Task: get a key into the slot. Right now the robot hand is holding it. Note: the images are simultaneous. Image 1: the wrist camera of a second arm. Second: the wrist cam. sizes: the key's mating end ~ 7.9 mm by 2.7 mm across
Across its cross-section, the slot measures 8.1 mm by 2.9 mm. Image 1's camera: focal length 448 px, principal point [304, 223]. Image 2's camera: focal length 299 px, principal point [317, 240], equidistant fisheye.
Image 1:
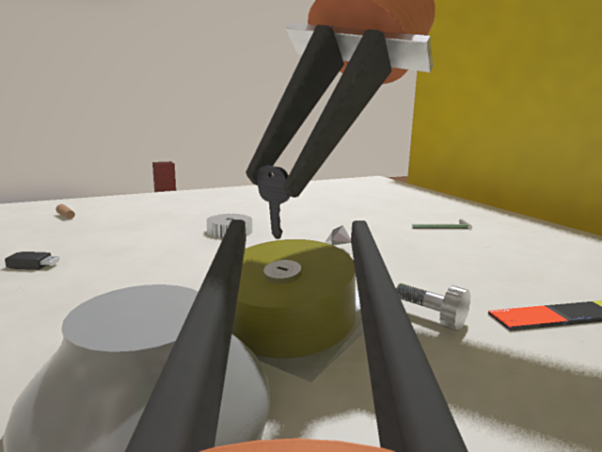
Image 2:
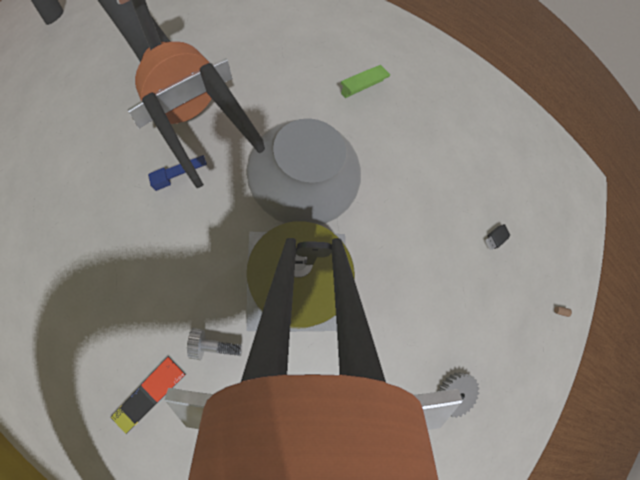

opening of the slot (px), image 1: [282, 268]
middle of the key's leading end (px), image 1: [278, 238]
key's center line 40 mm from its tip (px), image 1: [272, 177]
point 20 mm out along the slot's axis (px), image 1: [280, 239]
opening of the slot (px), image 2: [298, 262]
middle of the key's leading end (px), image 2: [307, 263]
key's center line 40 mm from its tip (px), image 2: [314, 247]
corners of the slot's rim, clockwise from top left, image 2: [293, 260], [303, 260], [303, 264], [293, 264]
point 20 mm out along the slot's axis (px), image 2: [300, 255]
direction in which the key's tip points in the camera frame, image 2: [-0.14, 0.32, 0.94]
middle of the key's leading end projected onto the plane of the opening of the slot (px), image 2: [305, 269]
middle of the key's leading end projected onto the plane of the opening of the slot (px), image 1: [280, 263]
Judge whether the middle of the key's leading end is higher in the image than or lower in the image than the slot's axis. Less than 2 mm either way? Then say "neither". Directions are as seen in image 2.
lower
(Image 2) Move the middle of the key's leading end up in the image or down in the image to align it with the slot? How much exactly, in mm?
up, 5 mm
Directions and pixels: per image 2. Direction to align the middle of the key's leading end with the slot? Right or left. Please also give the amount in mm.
left, 6 mm
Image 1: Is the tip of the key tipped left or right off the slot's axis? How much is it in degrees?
0.0 deg
